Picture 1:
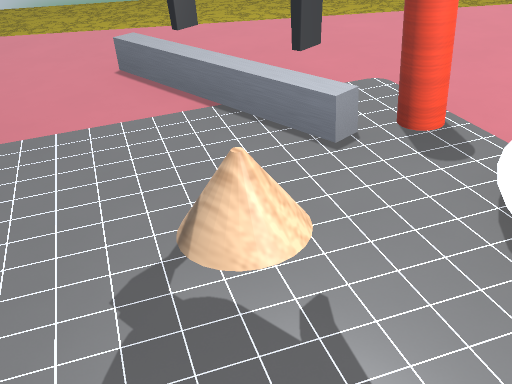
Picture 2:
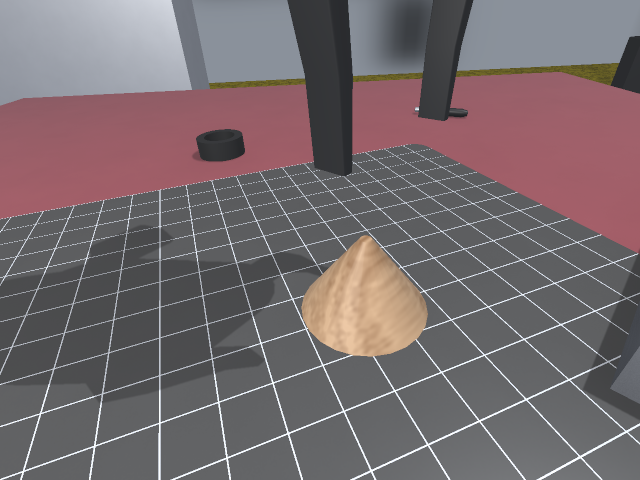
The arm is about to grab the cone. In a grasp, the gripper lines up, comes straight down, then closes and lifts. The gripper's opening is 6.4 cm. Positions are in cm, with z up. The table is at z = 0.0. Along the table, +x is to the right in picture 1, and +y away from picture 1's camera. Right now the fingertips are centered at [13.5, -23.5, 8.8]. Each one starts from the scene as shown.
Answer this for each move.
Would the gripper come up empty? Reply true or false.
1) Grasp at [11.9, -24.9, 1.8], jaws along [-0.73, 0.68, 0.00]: true
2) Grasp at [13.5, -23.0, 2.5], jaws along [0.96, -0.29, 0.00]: true
